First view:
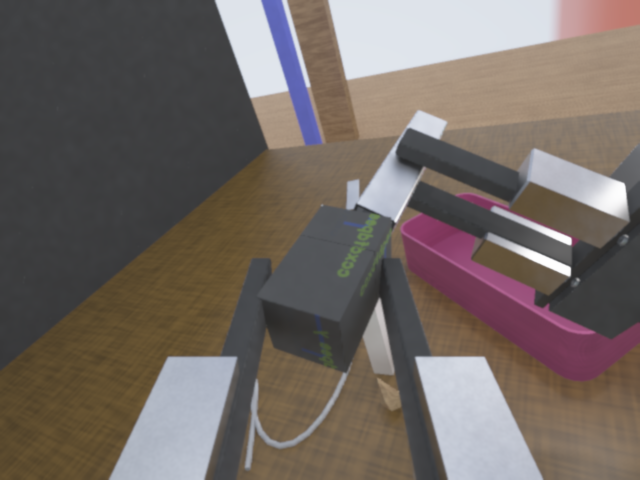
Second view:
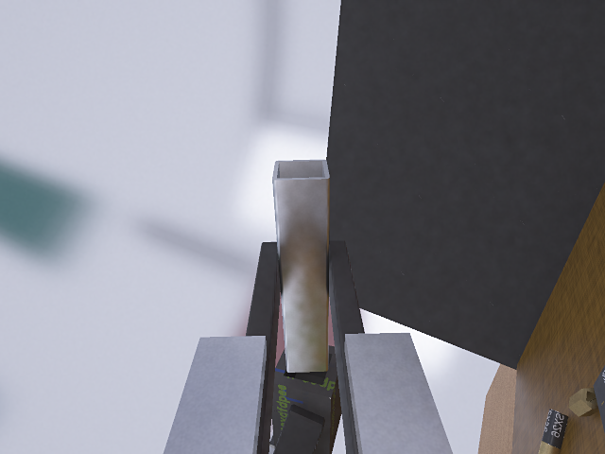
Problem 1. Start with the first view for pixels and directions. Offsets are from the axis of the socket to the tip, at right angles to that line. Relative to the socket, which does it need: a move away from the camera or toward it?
away

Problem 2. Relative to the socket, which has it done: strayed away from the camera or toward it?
toward

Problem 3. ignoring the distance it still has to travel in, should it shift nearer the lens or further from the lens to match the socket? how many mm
further from the lens, 1.0 mm

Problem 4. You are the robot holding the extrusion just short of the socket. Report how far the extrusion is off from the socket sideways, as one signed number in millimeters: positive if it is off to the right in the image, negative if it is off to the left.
+2.4 mm

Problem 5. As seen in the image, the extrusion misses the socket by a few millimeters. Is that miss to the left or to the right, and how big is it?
To the right, 2.4 mm
